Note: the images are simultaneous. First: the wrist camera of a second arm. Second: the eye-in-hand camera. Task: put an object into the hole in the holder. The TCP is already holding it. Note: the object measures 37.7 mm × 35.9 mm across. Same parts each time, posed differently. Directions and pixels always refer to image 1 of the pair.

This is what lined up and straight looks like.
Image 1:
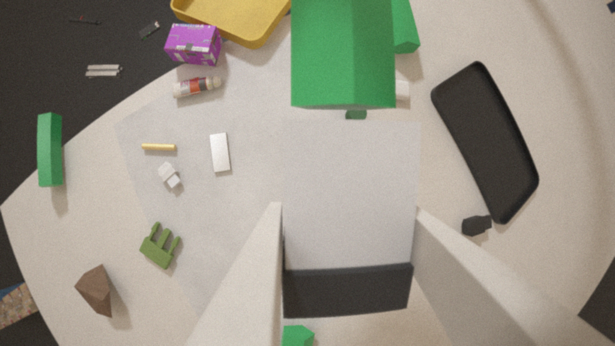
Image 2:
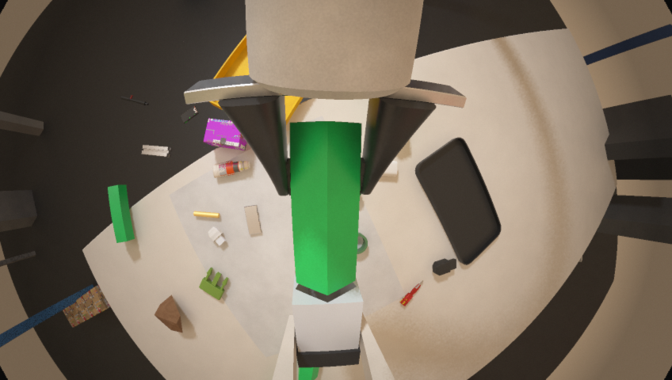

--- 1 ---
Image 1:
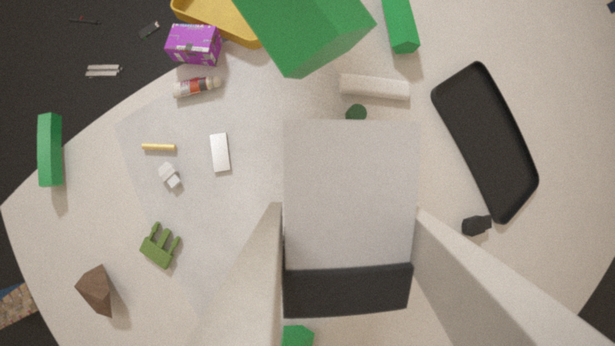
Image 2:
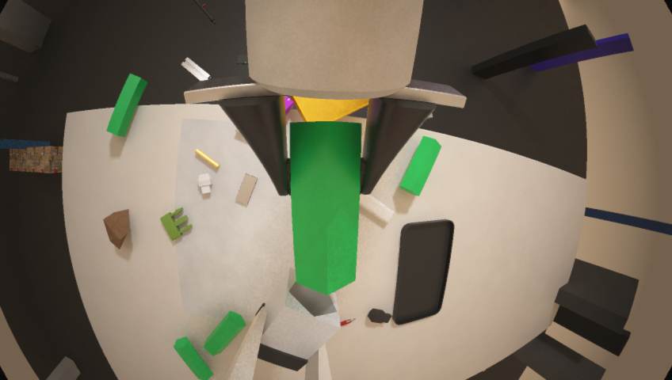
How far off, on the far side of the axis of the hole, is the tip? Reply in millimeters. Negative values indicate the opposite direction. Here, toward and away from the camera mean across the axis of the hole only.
-6.6
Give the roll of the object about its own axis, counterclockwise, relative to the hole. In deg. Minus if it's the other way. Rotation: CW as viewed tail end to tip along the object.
0.0
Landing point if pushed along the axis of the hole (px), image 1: x=331, y=120
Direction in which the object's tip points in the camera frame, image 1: [0.54, 0.83, 0.12]

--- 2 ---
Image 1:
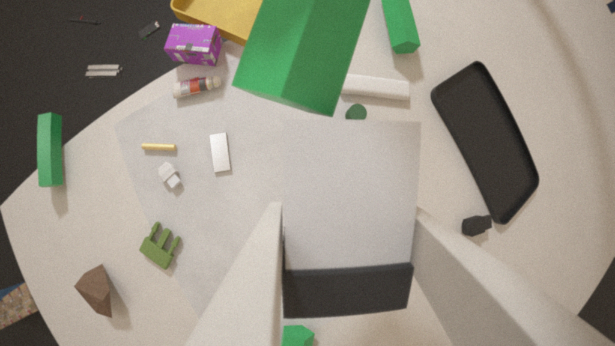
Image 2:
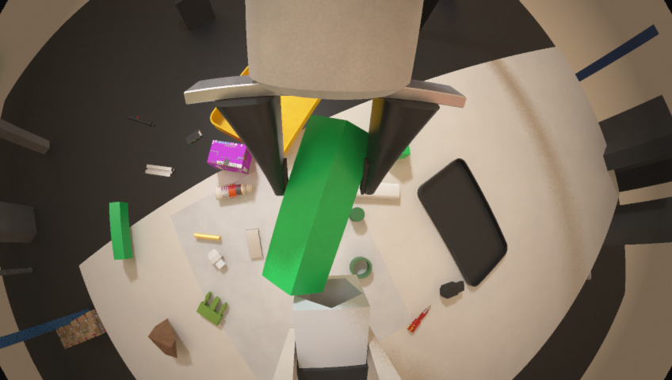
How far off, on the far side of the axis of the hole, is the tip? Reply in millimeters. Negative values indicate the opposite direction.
0.2
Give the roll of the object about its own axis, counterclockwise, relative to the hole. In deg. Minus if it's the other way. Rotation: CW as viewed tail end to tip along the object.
0.4
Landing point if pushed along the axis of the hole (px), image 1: x=282, y=120
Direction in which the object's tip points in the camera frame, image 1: [-0.31, 0.94, 0.15]

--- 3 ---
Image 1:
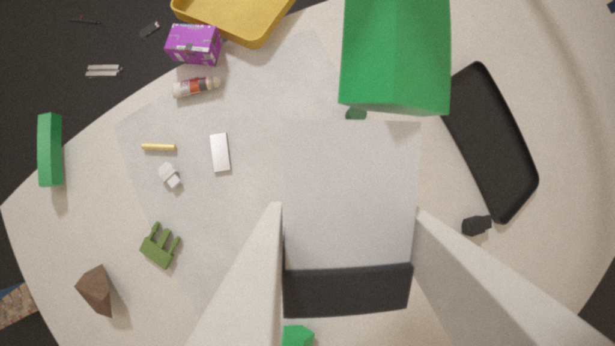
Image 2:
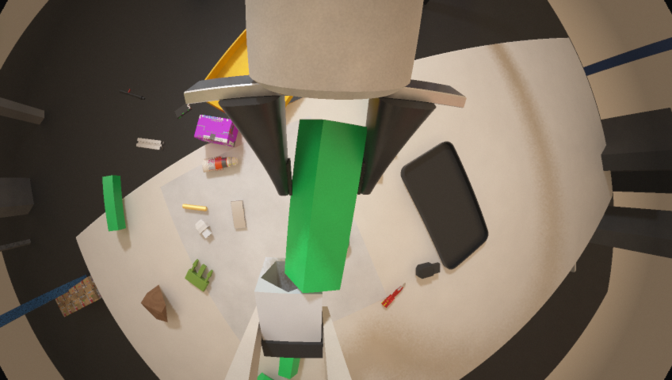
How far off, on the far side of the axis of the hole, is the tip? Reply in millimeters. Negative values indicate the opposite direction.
-4.2
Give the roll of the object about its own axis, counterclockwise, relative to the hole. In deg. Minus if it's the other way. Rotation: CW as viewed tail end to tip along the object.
-21.9
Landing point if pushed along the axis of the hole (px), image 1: x=393, y=121
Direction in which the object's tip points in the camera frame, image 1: [-0.08, 0.99, 0.14]

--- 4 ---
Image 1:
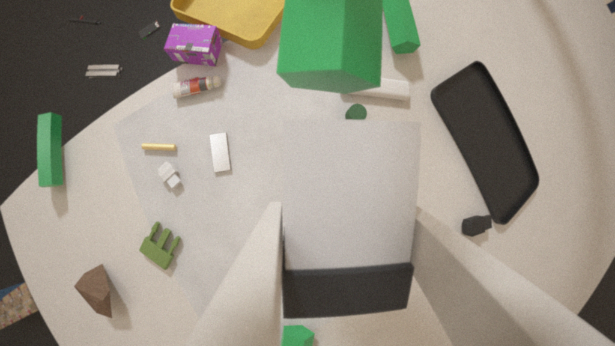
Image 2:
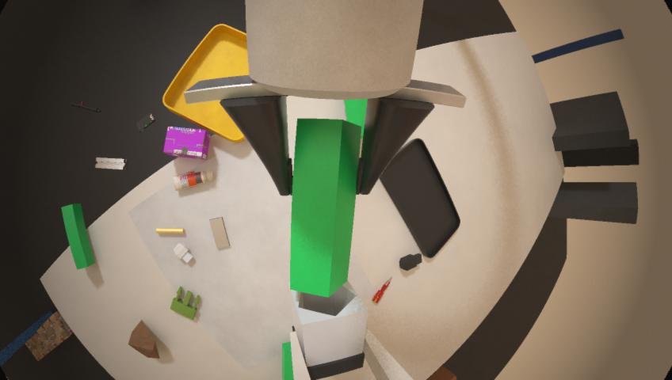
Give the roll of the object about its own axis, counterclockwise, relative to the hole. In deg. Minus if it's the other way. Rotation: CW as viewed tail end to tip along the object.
5.0
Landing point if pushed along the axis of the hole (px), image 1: x=326, y=120
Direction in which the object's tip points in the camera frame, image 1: [-0.08, 0.99, 0.08]

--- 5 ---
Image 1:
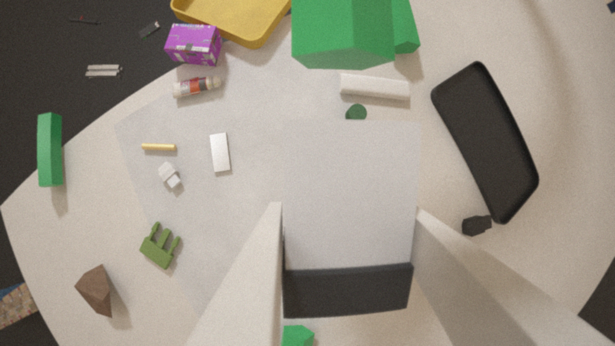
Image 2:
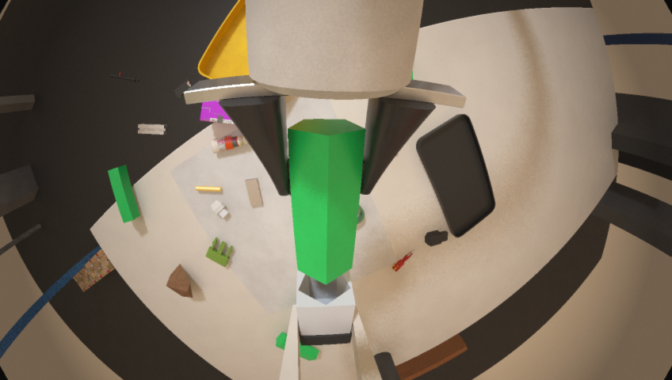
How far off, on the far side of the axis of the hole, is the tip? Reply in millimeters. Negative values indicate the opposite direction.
0.3
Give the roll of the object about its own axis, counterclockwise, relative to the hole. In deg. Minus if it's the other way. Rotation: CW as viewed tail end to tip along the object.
0.0
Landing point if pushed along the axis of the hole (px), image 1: x=342, y=120
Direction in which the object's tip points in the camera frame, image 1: [0.01, 0.99, 0.16]
